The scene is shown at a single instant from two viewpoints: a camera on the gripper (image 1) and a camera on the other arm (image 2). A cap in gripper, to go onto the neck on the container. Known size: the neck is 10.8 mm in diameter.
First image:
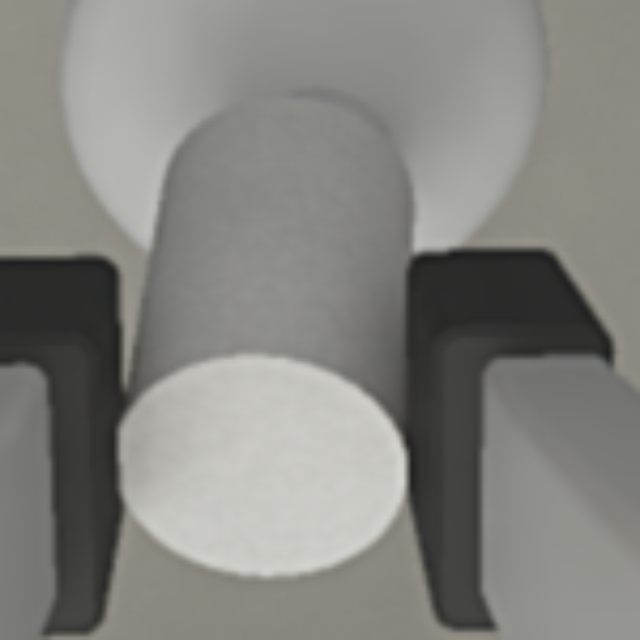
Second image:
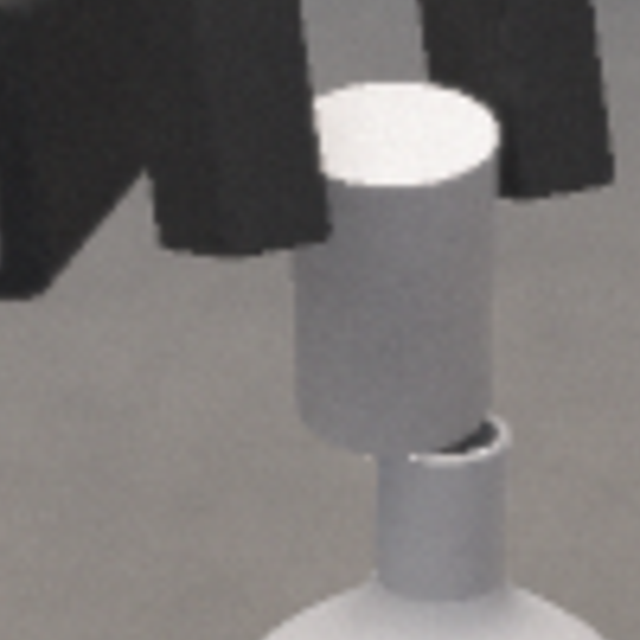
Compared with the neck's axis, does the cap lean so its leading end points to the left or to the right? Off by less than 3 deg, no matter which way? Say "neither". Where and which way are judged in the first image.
right
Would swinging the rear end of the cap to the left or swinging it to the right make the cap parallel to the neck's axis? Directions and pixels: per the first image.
right
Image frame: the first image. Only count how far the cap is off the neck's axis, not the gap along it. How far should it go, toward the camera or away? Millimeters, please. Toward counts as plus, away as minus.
-4.1 mm
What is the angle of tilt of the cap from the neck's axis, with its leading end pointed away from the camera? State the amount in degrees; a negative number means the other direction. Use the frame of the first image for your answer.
-9
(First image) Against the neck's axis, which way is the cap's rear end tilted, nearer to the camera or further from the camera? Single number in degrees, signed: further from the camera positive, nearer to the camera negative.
+9
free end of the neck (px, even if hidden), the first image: (327, 244)
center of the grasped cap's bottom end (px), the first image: (287, 201)
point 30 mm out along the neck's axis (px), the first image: (364, 498)
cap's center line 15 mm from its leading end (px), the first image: (272, 352)
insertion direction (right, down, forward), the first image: [-0.02, -0.52, 0.86]
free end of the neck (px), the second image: (444, 431)
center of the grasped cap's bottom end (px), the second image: (394, 400)
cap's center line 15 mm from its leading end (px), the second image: (394, 245)
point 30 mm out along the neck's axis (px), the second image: (455, 78)
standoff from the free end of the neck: 1.7 mm
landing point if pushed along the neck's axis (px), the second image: (393, 419)
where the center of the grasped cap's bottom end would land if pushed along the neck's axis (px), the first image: (286, 190)
